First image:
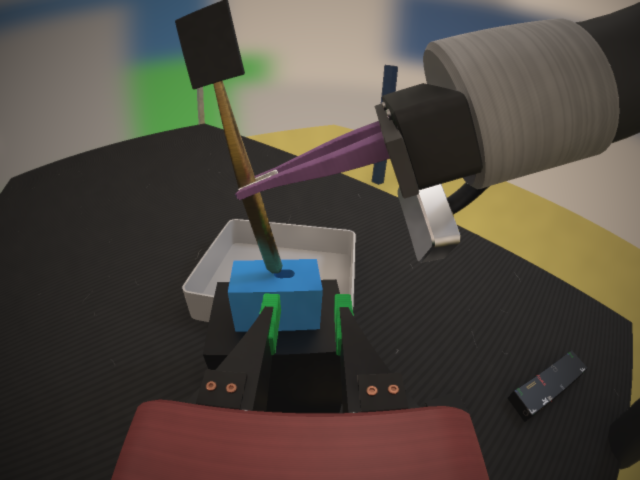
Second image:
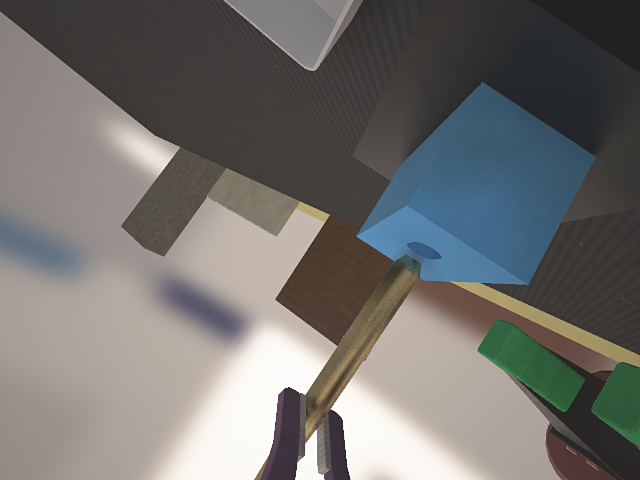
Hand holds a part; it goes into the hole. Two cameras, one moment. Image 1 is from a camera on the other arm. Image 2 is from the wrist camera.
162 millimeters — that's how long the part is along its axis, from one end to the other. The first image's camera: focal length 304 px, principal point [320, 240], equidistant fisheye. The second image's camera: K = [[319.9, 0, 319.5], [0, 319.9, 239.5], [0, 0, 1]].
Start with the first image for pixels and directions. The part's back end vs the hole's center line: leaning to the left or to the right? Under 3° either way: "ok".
left
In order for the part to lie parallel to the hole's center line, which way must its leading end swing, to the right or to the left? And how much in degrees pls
13° left
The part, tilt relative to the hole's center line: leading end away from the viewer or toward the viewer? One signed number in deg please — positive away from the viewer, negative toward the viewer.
+1
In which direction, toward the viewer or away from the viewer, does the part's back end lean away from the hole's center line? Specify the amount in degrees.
1° toward
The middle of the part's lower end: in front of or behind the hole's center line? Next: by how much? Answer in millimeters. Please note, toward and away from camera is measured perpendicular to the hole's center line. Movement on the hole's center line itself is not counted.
0 mm
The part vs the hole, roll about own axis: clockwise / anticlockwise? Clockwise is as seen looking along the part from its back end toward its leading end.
clockwise
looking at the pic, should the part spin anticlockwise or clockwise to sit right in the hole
anticlockwise
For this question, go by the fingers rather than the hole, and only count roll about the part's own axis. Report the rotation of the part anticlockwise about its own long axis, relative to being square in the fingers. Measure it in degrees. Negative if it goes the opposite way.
-3
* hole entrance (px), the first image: [284, 273]
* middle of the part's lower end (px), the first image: [276, 271]
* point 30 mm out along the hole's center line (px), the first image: [283, 235]
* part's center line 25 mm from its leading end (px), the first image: [265, 240]
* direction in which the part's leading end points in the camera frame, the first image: [0.18, 0.81, 0.56]
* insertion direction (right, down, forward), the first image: [-0.05, 0.84, 0.53]
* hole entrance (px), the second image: [423, 250]
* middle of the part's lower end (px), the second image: [413, 258]
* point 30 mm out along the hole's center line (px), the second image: [372, 336]
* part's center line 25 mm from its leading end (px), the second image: [370, 322]
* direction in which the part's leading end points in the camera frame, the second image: [0.53, -0.84, -0.09]
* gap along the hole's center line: 2 mm
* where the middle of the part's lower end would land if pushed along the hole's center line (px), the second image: [417, 252]
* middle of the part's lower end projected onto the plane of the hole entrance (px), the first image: [276, 274]
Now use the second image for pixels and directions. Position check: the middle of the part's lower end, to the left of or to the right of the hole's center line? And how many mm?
1 mm left
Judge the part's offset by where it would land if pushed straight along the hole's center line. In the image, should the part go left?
No
